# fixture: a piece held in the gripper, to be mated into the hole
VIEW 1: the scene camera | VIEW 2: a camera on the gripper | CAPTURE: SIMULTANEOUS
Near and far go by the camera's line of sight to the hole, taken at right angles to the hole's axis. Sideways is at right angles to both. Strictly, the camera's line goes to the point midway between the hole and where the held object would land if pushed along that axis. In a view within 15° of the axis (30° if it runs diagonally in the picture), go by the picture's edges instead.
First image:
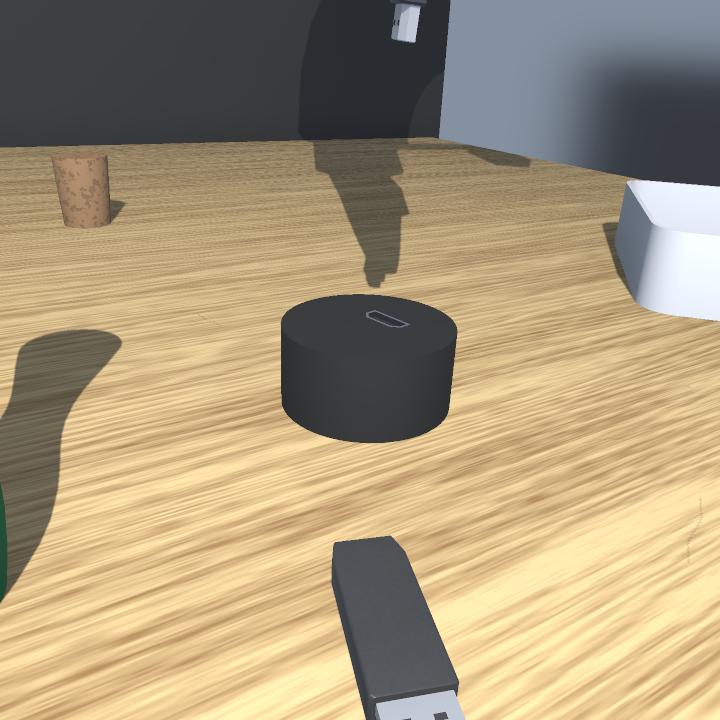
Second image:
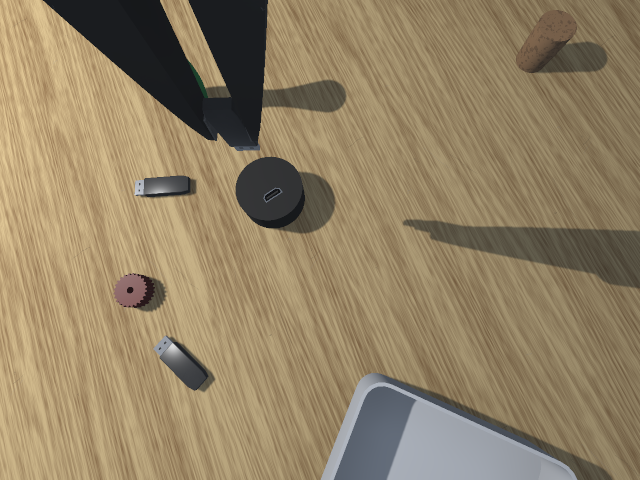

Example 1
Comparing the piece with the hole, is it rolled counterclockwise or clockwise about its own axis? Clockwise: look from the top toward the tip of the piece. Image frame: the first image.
Clockwise
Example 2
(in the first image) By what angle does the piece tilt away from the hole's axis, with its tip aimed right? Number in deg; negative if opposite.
-5
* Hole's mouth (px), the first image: (385, 319)
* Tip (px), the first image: (402, 40)
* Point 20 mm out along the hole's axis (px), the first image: (388, 260)
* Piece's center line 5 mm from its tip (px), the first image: (404, 20)
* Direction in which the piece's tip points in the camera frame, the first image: [-0.13, 0.89, 0.44]
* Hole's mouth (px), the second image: (272, 194)
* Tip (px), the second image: (248, 147)
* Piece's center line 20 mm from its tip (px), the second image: (237, 132)
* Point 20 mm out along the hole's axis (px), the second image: (267, 185)
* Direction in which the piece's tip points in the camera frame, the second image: [0.08, 0.13, 0.99]
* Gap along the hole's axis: 82.5 mm
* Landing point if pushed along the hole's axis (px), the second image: (272, 194)
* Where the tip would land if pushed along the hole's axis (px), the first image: (385, 319)
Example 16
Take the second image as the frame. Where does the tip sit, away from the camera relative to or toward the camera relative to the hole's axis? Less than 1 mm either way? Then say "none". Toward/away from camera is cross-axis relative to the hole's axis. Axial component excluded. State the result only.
none
